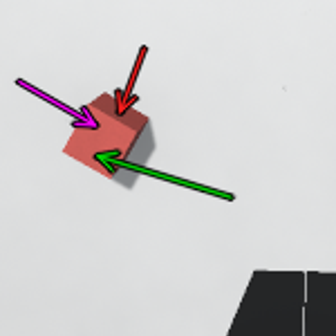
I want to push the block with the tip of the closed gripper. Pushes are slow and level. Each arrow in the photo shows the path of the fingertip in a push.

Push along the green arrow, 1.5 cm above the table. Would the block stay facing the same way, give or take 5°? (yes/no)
no
